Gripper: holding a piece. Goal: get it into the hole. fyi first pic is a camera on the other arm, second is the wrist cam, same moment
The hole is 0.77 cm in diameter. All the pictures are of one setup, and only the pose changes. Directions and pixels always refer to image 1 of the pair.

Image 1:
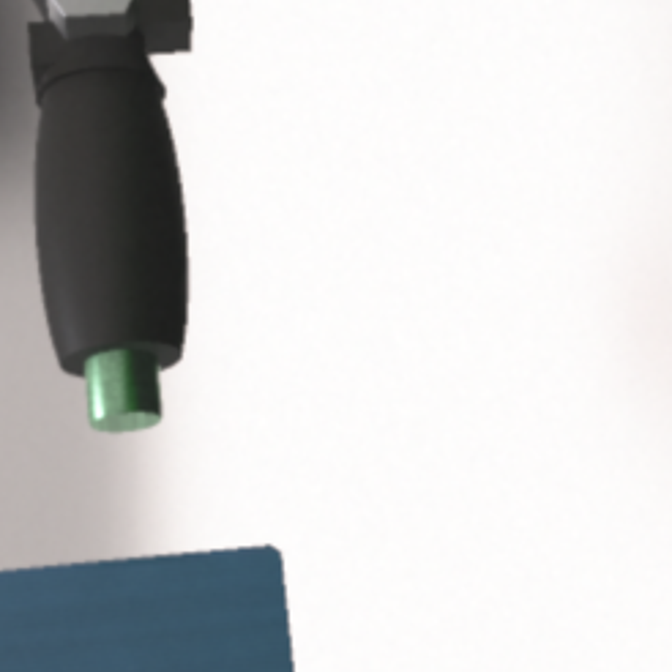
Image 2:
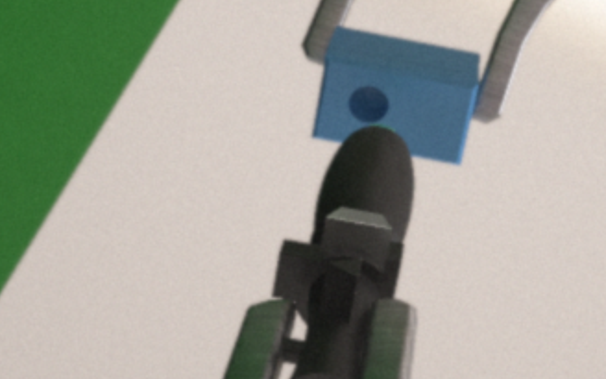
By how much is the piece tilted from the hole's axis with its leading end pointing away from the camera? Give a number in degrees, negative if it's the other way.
0
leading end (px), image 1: (126, 422)

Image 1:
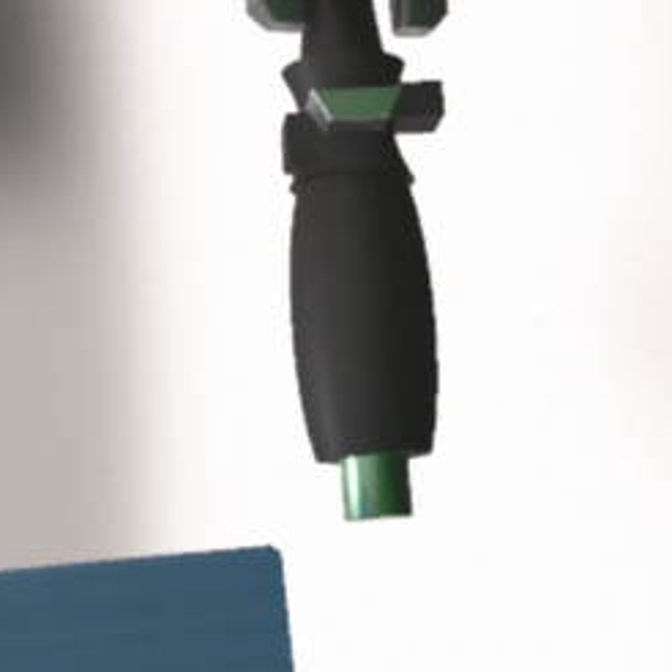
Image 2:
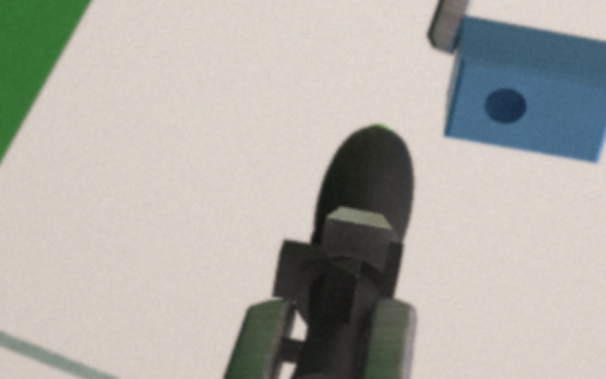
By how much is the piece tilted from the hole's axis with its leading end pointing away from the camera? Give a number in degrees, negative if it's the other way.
+8
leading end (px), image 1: (379, 520)

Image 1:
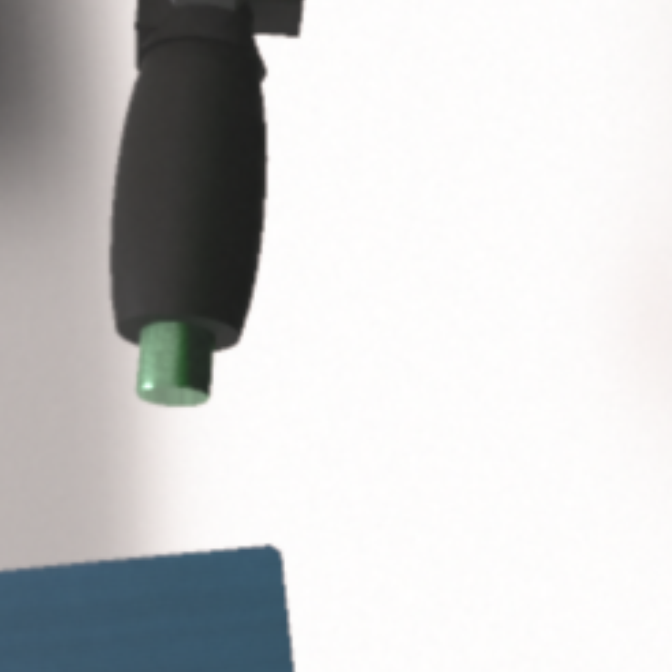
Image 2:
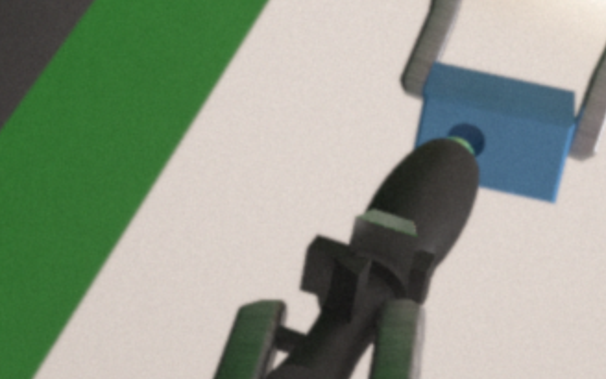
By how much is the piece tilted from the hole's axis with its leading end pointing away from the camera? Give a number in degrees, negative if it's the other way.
-1
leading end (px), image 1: (173, 397)

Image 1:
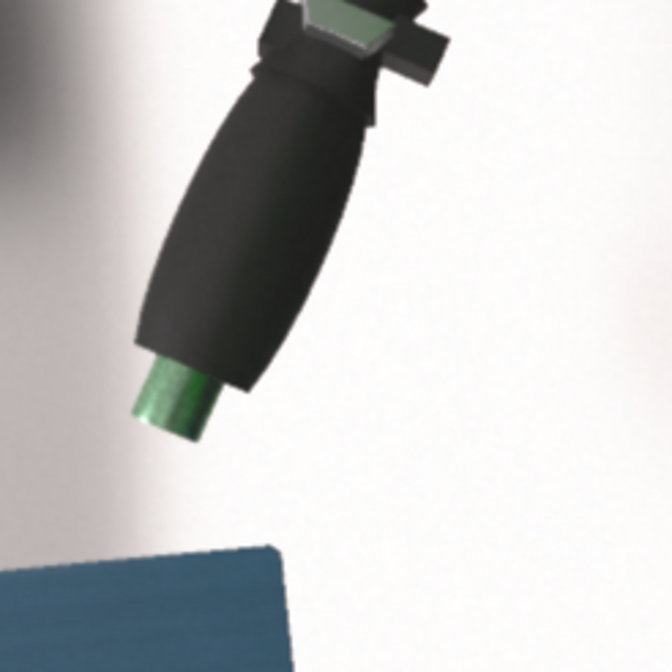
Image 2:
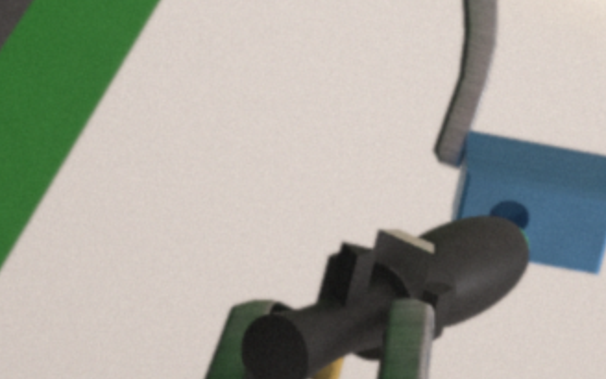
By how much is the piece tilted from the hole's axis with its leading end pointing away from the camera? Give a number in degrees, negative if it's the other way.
+17
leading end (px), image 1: (164, 429)

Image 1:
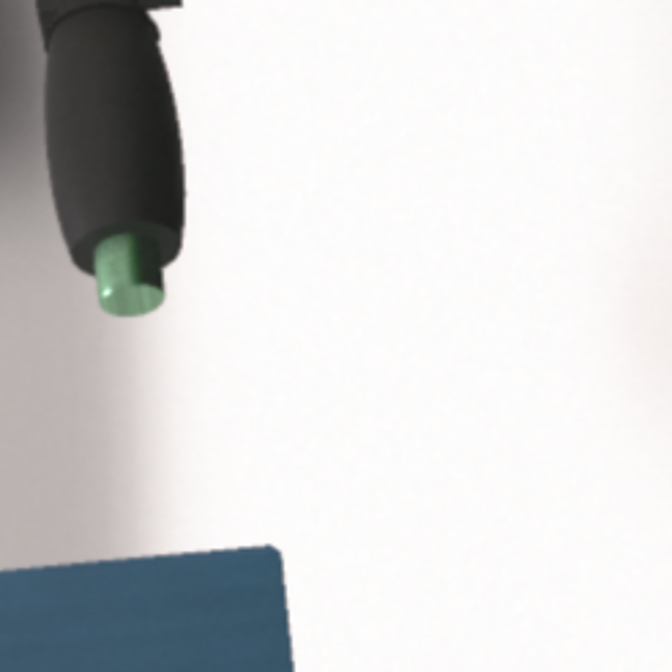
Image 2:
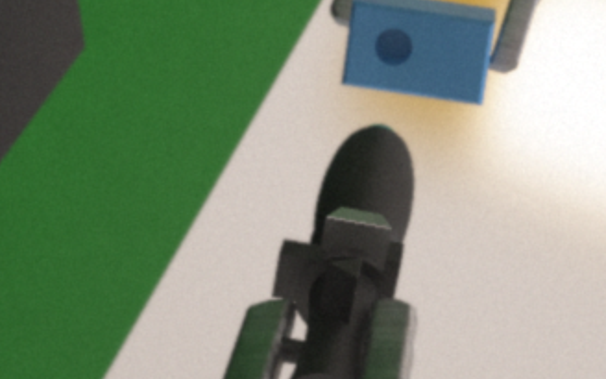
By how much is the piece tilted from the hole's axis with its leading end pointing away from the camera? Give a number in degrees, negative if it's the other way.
-10
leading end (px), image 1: (132, 301)

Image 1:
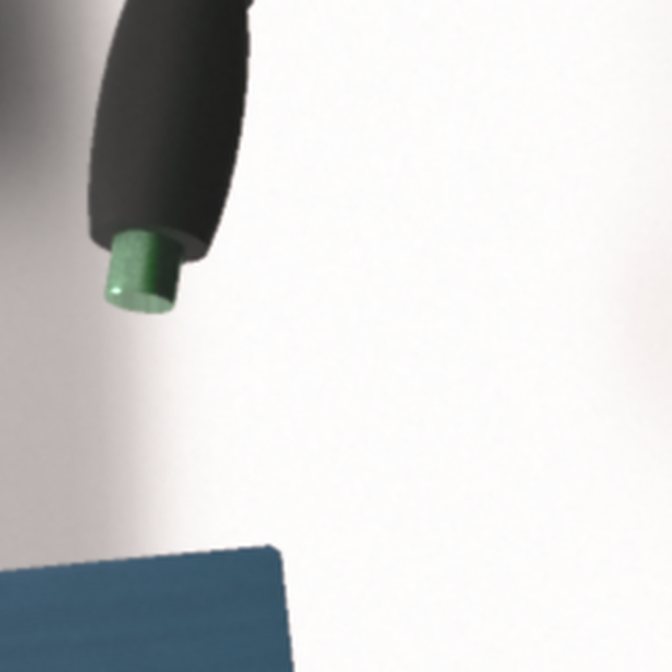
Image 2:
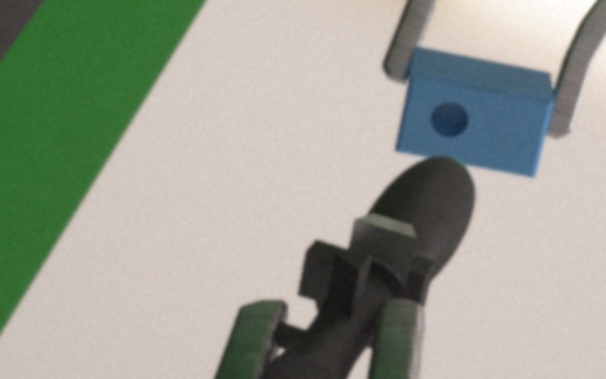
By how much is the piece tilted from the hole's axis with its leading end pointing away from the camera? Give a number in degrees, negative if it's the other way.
+2
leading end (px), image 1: (139, 302)
